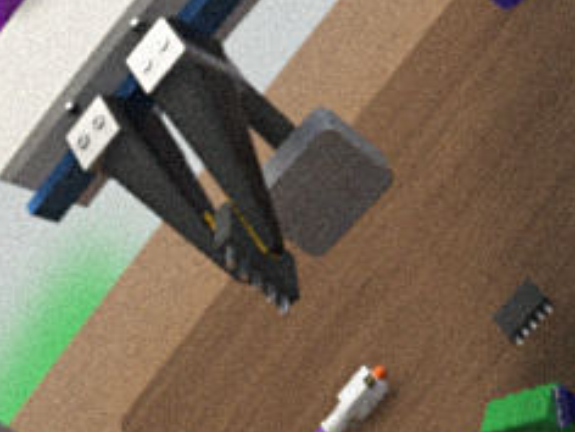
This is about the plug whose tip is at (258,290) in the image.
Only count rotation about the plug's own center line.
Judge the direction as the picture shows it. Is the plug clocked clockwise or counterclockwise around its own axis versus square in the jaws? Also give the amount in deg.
6° clockwise
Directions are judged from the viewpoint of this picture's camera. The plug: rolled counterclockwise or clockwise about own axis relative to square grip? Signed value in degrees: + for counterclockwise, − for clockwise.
-6
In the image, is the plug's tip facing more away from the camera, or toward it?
Toward
